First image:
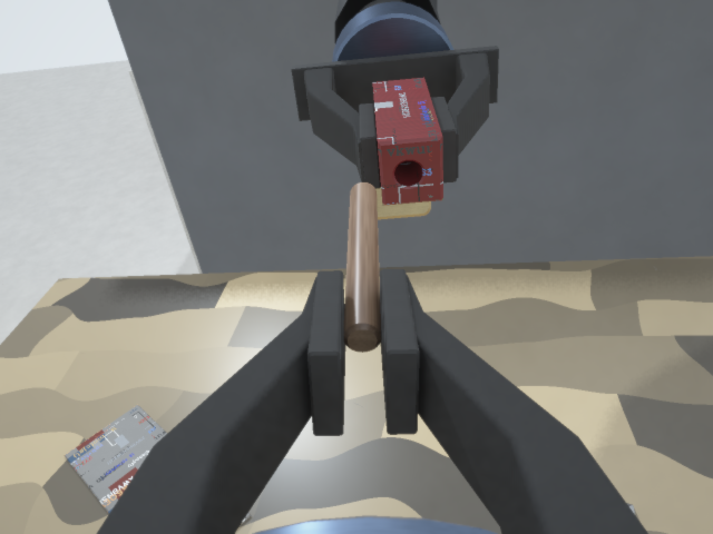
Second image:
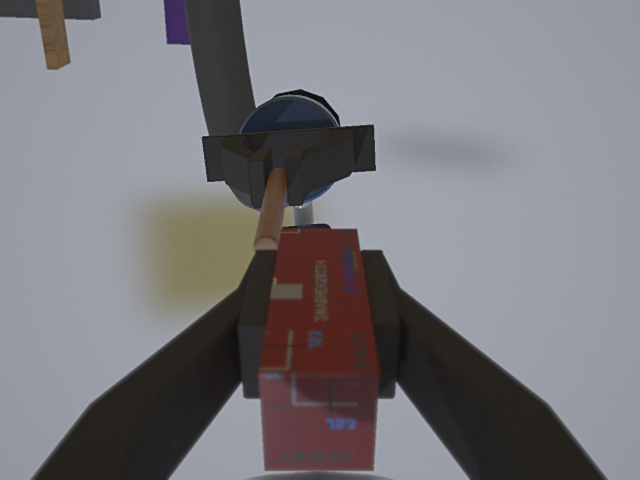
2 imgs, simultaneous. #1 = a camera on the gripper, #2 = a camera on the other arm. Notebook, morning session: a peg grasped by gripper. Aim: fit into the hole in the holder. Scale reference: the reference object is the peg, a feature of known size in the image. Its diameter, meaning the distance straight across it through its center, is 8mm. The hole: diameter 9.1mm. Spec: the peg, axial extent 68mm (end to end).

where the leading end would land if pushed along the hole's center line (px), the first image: [362, 175]
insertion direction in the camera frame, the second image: [0.00, 0.42, -0.91]
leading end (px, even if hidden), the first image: [363, 192]
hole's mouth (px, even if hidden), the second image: [315, 263]
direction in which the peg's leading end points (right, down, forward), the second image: [0.02, 0.40, -0.92]
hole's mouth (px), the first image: [408, 174]
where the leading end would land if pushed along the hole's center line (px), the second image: [262, 267]

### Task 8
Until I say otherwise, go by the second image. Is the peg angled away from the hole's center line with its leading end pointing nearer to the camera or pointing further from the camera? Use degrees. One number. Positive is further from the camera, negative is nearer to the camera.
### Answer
-1

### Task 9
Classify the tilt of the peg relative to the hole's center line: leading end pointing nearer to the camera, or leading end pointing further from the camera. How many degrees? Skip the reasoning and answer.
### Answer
1° nearer
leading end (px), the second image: [266, 247]
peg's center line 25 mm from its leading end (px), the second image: [271, 215]

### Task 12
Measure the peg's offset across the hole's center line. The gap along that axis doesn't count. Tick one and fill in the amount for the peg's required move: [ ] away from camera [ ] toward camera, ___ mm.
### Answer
Toward camera, 3 mm

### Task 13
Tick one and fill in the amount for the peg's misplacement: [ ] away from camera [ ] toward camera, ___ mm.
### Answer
Away from camera, 3 mm
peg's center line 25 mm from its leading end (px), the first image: [363, 235]
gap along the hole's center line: 12 mm

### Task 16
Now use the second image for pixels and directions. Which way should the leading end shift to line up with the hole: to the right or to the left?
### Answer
right

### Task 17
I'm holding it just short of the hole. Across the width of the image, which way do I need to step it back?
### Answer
To the right.
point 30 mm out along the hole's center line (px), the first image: [417, 222]

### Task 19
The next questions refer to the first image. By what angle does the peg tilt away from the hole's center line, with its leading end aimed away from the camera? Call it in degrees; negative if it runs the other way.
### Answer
1
